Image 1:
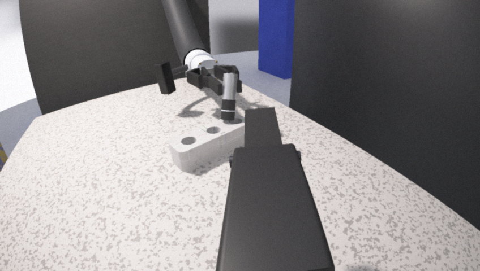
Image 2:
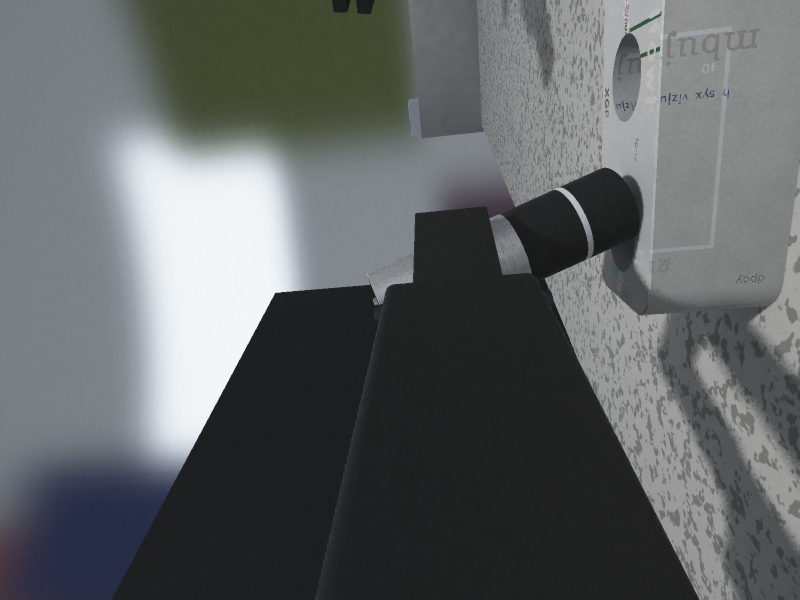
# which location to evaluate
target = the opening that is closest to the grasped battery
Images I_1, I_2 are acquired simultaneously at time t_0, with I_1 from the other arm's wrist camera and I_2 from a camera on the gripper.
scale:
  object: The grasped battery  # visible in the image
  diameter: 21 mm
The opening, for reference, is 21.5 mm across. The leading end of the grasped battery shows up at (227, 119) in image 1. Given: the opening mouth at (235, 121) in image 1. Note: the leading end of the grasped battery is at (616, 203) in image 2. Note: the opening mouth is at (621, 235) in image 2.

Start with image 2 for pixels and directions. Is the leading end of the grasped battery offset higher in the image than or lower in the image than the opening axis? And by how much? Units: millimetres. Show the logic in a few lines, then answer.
Leading end at (616, 203), opening at (621, 235)
Gap along the axis ≈ 3.6 mm
Pushed straight in, it lands at (630, 202)
Its miss has a component of 31.7 px toward the top of the picture
Scale that way ≈ 3.59 px/mm
Offset = 31.7 / 3.59 = 8.8 mm
Answer: 8.8 mm higher
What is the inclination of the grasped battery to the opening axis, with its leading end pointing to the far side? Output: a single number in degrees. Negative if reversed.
9
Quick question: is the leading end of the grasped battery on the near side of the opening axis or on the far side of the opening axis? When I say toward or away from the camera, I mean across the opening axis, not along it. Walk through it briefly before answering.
Image 2: leading end at (616, 203), opening at (621, 235)
Image 1: leading end at (227, 119), opening at (235, 121)
Let g be the gap along the axis, d the offset away from image 2's camera, and s the offset downward in image 2
s ≈ -8.8 mm
In image 2 it looks 0.7 mm out along the axis: 0.95 g + 0.31 d + 0.01 s = 0.7
In image 1 it looks -12.0 mm across the axis (right is positive): 0.78 d + 0.62 s = -12.0
Solving: g = 3.6 mm, d = -8.4 mm
Answer: near side
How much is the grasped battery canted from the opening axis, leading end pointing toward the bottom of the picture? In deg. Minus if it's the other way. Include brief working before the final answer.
Leading end at (616, 203)
30 mm back along its center line: (516, 248)
If it were straight, that would be at (505, 214)
The difference has a component of 35.3 px toward the bottom of the picture
At about 3.67 px/mm, that's 35.3 / 3.67 = 9.6 mm
Its rear end leans asin(9.6 / 30) = 19° that way, so its leading end points toward the top of the picture
Answer: -19
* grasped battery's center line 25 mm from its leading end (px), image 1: (228, 103)
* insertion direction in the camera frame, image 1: [0.01, 0.86, 0.51]
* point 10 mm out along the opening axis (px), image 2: (585, 238)
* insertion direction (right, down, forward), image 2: [0.99, -0.08, -0.09]
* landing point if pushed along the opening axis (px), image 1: (227, 121)
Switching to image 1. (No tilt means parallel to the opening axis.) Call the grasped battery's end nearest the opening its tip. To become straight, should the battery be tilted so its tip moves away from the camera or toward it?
It should be tilted so its tip moves away from the camera.
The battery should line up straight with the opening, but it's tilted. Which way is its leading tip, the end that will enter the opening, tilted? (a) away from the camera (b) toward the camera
b
